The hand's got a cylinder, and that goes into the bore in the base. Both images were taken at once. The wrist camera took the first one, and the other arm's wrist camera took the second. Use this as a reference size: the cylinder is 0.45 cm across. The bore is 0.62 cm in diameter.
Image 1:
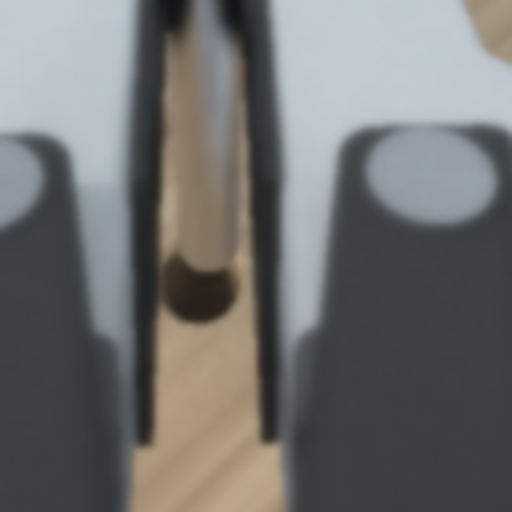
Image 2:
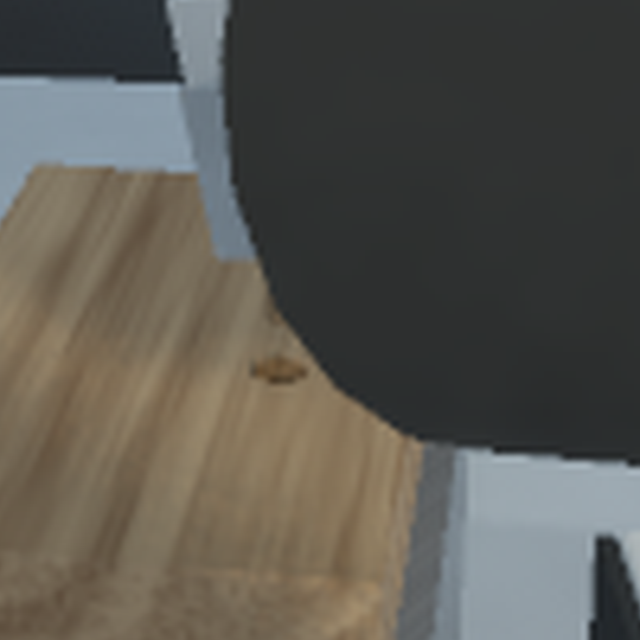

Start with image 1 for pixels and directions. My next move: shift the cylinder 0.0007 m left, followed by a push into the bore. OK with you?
Yes. It's already straight, so go ahead.
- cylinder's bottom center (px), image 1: (209, 239)
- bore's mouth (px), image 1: (200, 278)
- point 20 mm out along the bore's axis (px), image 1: (198, 141)
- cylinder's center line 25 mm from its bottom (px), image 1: (205, 46)
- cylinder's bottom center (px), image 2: (285, 317)
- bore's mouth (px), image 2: (280, 368)
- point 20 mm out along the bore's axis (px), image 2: (282, 207)
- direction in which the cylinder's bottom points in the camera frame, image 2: [-0.01, 0.92, 0.39]
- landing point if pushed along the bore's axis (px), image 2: (284, 366)
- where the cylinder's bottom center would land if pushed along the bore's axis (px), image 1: (209, 278)
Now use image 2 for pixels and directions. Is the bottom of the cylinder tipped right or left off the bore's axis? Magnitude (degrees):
Unclear from this view: probably between 9.0° left and 23.0° right. I'd look again from closer, or from another side.
